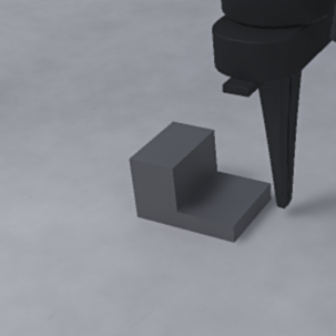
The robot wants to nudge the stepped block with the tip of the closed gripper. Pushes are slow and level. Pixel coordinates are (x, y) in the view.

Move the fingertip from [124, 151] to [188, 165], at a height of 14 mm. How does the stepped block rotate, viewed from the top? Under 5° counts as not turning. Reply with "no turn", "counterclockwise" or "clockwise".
clockwise
